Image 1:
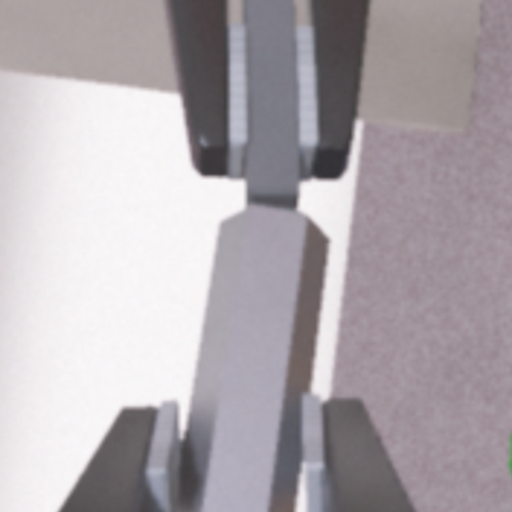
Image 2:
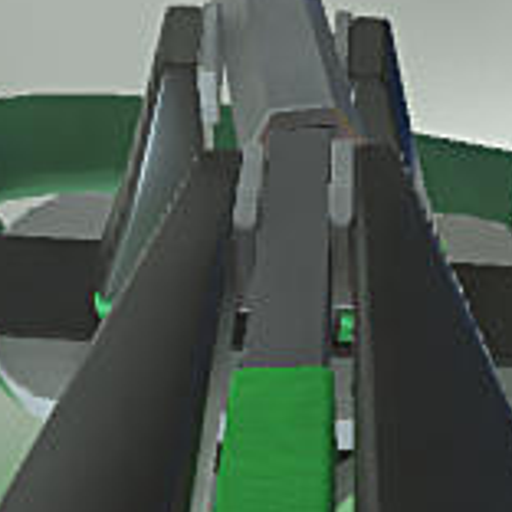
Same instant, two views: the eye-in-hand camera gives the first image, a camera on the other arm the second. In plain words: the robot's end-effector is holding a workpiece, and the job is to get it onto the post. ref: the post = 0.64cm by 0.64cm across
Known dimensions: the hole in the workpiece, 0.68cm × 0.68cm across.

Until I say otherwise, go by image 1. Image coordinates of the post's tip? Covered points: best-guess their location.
(273, 206)
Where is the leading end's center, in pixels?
(275, 227)
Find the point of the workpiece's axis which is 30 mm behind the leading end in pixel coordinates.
(238, 481)
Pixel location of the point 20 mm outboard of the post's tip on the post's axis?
(276, 359)
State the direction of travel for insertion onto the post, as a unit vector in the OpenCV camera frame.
[-0.02, -0.83, 0.56]
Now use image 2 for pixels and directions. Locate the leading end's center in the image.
(305, 155)
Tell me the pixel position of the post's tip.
(302, 155)
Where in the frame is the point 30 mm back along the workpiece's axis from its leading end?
(274, 29)
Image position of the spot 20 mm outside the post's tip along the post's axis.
(308, 84)
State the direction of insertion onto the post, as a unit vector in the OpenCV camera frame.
[0.00, 0.26, -0.97]
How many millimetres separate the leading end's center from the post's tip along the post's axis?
4 mm
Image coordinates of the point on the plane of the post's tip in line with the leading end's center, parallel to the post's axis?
(304, 171)
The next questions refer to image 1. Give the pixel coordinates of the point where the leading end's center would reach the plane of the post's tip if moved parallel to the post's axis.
(274, 198)
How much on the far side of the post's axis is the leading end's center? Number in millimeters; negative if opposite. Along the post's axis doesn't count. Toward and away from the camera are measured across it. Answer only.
-2
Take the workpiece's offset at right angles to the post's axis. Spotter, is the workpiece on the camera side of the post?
Yes
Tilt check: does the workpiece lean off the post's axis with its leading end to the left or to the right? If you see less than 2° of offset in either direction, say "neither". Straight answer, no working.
right
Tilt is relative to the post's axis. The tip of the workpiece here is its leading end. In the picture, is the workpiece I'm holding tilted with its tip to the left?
No
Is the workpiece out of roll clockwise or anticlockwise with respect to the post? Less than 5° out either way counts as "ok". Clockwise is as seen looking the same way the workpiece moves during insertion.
ok
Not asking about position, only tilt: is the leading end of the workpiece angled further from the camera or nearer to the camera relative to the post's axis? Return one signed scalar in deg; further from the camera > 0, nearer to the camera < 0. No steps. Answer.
-7
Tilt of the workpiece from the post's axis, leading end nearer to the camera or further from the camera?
nearer
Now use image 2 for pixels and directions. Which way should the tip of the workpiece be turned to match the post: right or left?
Left
